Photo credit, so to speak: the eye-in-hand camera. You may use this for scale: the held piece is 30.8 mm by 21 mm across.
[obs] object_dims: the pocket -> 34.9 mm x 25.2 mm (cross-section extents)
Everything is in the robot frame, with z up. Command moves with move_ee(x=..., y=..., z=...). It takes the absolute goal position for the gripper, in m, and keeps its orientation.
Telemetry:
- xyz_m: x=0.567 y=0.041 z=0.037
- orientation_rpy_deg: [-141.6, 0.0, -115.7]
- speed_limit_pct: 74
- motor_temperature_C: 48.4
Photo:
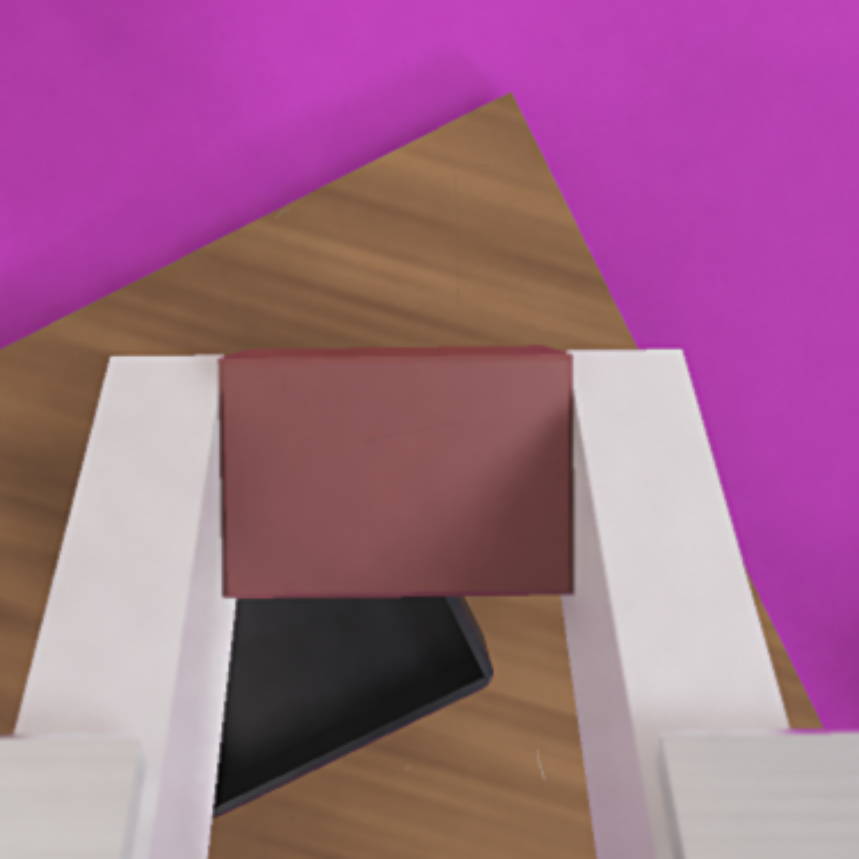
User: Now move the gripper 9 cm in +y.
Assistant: move_ee(x=0.567, y=0.131, z=0.037)
